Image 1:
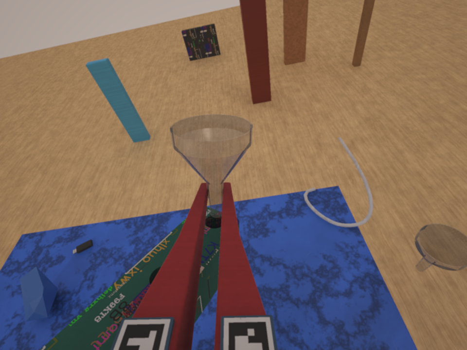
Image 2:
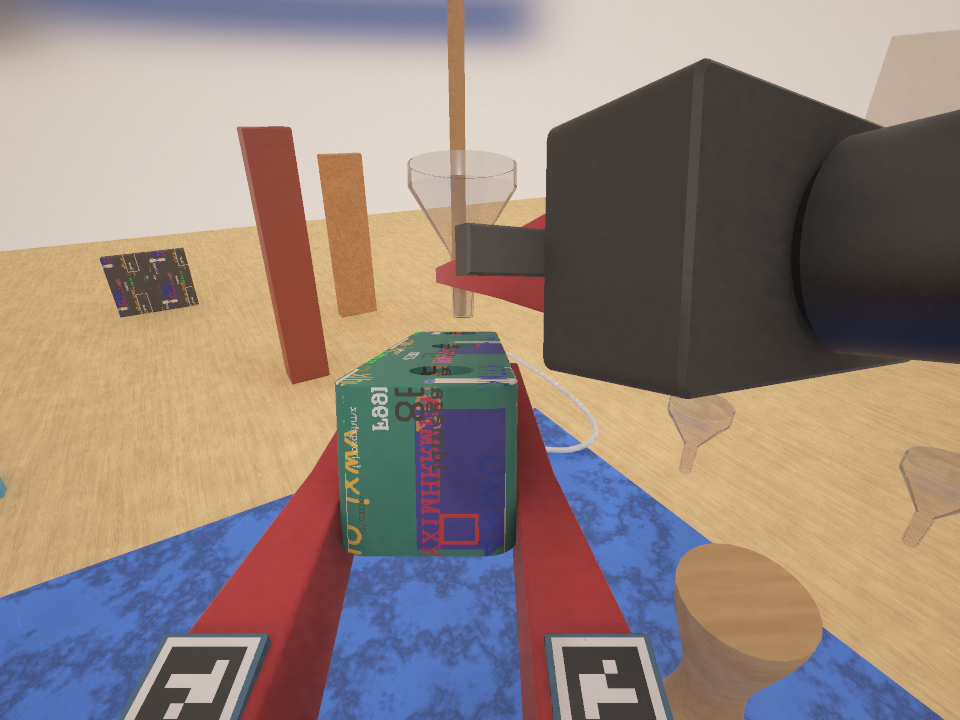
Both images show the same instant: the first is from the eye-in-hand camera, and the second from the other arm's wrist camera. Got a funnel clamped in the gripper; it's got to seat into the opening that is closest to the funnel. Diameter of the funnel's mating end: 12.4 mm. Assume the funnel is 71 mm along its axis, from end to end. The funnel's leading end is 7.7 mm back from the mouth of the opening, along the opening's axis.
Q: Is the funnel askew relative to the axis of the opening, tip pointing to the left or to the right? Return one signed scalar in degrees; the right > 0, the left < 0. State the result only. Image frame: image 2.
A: 0
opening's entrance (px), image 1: [214, 221]
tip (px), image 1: [216, 213]
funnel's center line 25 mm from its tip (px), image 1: [215, 186]
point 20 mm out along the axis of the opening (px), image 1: [213, 200]
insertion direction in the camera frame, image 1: [0.01, 0.86, 0.51]
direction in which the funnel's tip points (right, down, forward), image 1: [0.01, 0.86, 0.51]
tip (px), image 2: [463, 317]
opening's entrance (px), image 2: [460, 333]
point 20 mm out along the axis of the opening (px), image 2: [459, 291]
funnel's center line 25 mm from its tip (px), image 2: [462, 265]
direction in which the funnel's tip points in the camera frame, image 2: [0.00, 0.99, 0.14]
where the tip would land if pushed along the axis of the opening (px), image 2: [463, 333]
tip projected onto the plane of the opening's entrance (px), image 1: [217, 221]
